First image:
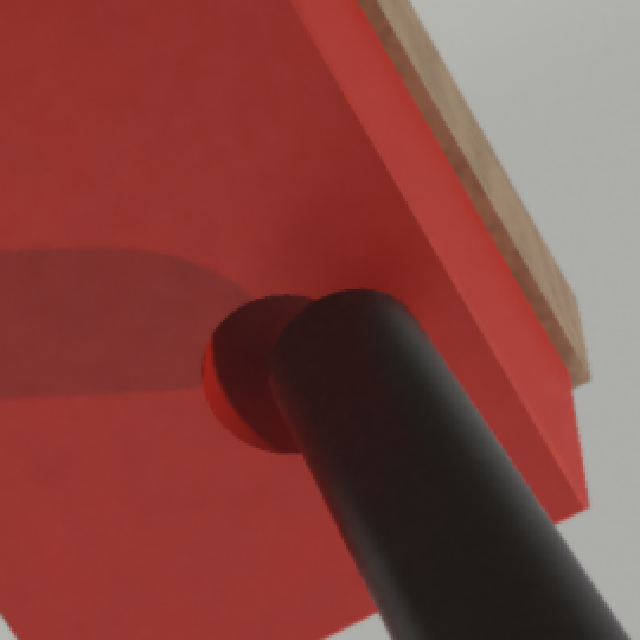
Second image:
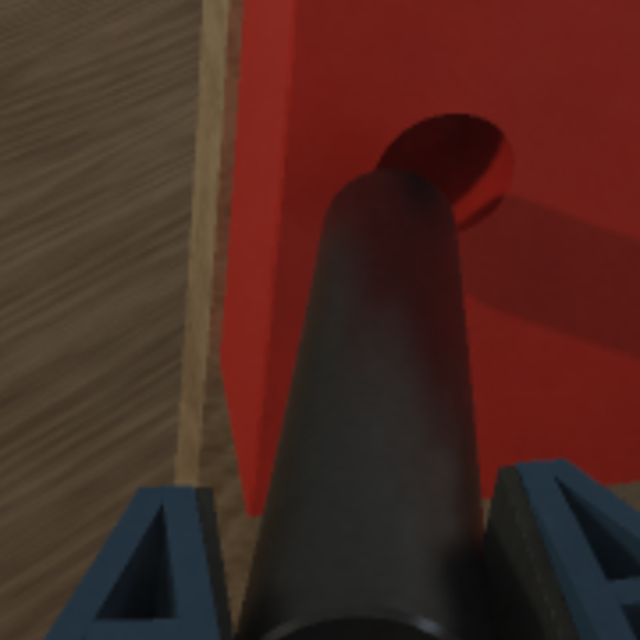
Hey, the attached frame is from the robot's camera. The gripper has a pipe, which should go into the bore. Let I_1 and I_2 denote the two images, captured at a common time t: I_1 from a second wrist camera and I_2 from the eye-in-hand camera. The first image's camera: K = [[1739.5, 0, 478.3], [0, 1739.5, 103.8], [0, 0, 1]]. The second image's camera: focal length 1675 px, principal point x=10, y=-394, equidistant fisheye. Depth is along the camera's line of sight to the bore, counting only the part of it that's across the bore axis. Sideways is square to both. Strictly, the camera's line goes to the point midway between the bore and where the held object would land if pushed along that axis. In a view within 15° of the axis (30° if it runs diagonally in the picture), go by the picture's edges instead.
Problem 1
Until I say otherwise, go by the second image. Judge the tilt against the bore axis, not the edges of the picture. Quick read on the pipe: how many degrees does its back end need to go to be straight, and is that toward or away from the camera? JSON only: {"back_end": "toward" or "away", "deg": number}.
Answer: {"back_end": "away", "deg": 21}
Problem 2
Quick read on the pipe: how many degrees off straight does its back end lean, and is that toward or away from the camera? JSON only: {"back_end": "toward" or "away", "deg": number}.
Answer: {"back_end": "toward", "deg": 21}
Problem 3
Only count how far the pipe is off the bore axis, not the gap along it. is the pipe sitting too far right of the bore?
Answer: no
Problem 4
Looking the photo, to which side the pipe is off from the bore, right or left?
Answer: Left
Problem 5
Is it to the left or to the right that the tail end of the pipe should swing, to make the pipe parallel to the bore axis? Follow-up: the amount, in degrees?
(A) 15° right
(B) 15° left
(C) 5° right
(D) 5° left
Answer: C
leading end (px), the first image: x=347, y=360
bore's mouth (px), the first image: x=287, y=375
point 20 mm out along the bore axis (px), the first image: x=262, y=480
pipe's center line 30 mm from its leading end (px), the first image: x=475, y=584
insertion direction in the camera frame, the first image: [-0.01, -0.25, 0.97]
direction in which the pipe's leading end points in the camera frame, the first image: [-0.35, -0.38, 0.86]
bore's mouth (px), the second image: x=444, y=176
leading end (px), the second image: x=389, y=233
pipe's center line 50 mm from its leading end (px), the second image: x=379, y=423
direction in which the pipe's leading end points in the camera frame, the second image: [0.23, 0.10, 0.97]
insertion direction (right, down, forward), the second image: [0.00, -0.21, 0.98]
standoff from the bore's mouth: 8 mm
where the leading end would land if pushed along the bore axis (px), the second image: x=373, y=191
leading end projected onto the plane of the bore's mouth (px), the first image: x=352, y=324
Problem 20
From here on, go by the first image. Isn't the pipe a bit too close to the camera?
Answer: Yes
